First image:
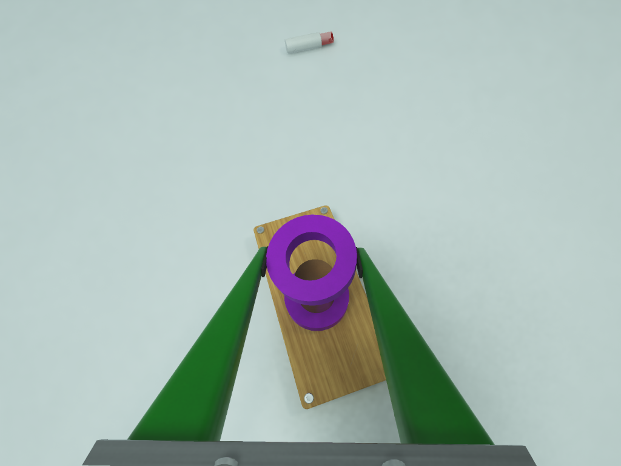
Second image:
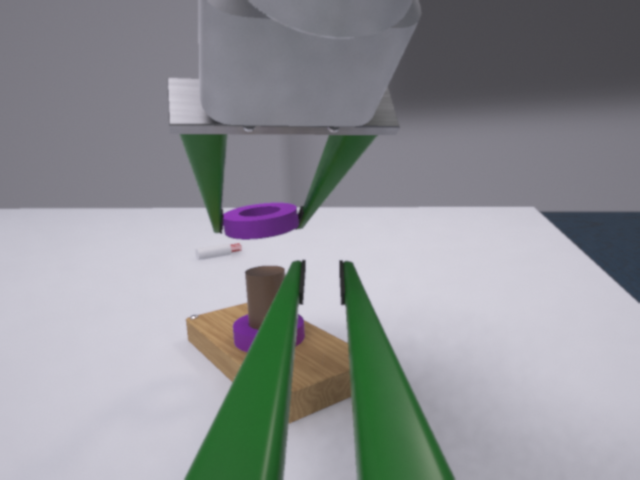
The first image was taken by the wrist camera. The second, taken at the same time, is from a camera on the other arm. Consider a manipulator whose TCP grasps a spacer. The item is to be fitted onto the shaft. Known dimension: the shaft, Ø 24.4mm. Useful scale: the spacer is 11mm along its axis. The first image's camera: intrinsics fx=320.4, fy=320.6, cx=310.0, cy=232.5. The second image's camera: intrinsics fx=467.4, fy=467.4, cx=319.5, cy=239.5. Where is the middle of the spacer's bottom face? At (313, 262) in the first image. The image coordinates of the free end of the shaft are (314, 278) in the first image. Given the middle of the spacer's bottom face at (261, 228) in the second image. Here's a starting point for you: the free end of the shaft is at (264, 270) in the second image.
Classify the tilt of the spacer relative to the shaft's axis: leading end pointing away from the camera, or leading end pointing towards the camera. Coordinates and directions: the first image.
away

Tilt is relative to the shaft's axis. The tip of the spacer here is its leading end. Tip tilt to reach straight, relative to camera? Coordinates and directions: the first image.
3° toward the camera.

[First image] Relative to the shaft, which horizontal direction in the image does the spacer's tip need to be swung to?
Left

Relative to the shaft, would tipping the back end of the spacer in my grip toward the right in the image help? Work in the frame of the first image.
Yes
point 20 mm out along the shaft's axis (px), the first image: (313, 266)
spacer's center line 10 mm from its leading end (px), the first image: (311, 256)
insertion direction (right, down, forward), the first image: [0.05, 0.45, 0.89]
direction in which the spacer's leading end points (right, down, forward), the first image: [0.12, 0.39, 0.91]
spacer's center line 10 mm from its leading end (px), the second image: (259, 212)
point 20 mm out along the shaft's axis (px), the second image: (262, 238)
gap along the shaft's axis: 25.9 mm
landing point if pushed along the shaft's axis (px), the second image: (264, 270)
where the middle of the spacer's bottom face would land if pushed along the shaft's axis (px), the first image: (314, 278)
